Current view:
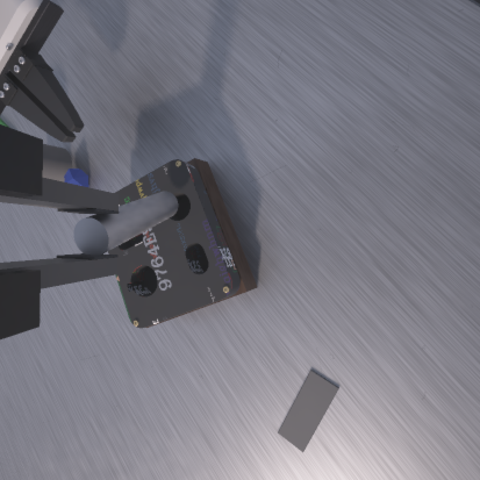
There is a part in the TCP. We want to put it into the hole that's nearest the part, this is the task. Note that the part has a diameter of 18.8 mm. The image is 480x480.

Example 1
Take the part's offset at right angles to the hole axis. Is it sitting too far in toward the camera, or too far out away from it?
Too far out away from it
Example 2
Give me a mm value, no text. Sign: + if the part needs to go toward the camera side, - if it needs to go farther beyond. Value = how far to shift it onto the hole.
2.2
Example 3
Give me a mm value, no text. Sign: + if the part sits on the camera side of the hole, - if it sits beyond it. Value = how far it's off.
-2.2
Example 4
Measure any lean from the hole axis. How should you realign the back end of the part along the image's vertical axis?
Tilt it up
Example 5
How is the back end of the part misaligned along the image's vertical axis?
Tilted down
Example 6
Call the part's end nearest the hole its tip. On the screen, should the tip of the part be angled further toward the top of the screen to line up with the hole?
No
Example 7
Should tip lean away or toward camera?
toward
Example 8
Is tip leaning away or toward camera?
away
